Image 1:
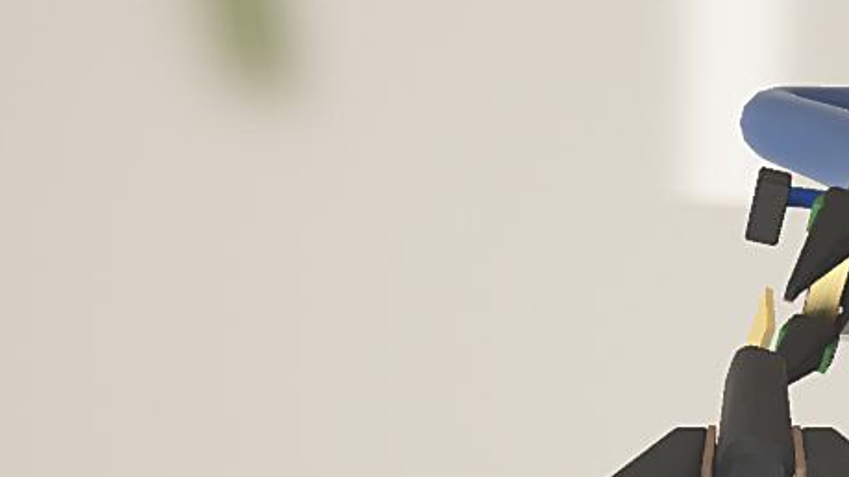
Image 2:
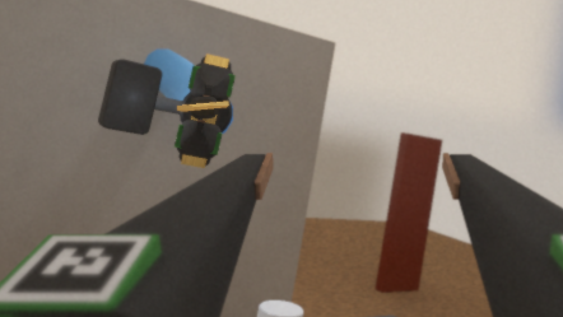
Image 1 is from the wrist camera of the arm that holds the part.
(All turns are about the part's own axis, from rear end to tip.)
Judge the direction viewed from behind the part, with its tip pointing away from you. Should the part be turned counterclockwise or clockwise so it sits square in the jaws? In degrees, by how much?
counterclockwise, 18.2°
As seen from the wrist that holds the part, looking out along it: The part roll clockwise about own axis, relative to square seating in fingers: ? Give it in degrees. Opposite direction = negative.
18.2
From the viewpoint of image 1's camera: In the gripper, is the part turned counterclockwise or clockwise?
clockwise
